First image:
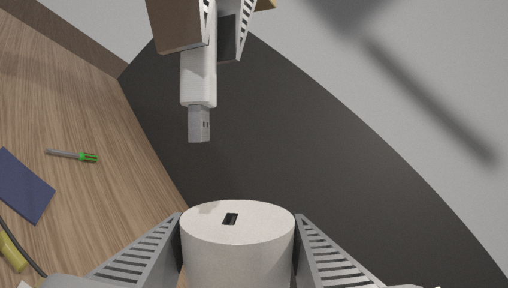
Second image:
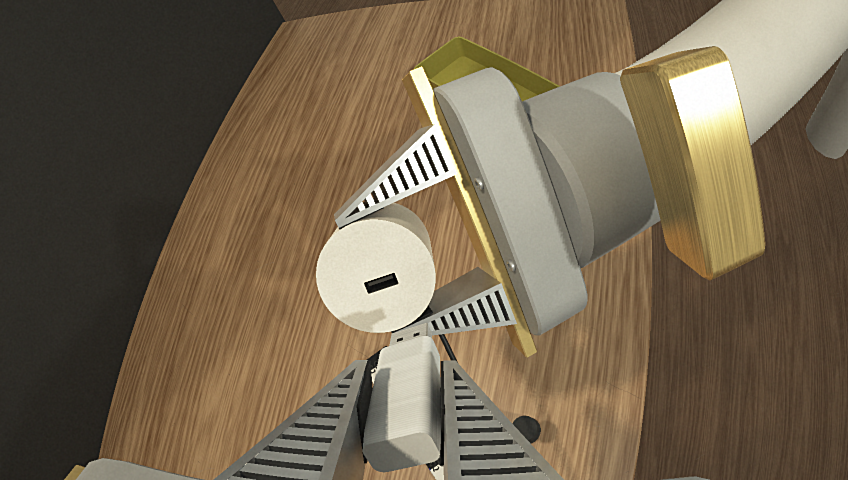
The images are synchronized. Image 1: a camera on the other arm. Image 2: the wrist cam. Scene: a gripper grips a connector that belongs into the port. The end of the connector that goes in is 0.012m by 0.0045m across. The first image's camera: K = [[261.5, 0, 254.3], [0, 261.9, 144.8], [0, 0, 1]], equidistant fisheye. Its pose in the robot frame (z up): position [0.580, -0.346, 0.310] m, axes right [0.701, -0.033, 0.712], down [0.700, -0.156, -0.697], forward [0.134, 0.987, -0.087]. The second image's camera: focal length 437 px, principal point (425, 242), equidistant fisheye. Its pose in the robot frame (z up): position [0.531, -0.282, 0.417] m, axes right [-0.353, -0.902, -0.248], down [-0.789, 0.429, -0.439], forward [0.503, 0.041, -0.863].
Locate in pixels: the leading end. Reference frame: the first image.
(199, 141)

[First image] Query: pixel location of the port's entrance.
(230, 218)

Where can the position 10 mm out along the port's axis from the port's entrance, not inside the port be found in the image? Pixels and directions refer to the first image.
(230, 194)

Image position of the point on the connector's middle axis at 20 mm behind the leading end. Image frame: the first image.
(199, 82)

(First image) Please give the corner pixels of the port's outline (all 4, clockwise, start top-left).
(226, 212), (238, 213), (234, 225), (221, 224)

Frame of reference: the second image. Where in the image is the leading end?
(411, 333)

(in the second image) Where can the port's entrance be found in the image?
(381, 283)

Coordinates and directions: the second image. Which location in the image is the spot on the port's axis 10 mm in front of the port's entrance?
(379, 293)

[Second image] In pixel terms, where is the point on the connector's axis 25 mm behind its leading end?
(407, 381)

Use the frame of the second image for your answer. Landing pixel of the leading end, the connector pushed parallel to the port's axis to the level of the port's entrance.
(411, 297)

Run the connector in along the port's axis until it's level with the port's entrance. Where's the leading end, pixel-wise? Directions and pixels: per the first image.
(202, 226)

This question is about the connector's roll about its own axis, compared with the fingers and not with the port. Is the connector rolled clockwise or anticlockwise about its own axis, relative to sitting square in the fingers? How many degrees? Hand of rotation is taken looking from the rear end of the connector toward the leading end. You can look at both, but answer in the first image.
anticlockwise, 20°

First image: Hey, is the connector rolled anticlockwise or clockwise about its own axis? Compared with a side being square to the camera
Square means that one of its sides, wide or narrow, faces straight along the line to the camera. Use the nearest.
clockwise

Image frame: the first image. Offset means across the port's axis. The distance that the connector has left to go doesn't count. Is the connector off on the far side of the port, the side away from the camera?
No

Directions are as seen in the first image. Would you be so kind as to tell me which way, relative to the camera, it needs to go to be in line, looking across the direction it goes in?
Away from the camera

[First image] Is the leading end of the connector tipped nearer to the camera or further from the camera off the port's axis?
nearer

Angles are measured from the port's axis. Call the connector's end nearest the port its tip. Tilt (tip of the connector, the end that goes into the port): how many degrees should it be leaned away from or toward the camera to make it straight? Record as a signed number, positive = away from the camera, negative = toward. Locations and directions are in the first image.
4°

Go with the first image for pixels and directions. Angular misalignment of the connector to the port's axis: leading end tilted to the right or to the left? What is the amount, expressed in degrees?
right, 1°

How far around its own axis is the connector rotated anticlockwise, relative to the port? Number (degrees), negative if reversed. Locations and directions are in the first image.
1

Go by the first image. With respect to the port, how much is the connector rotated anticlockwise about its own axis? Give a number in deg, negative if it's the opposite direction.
1

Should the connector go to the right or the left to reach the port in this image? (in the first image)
The right
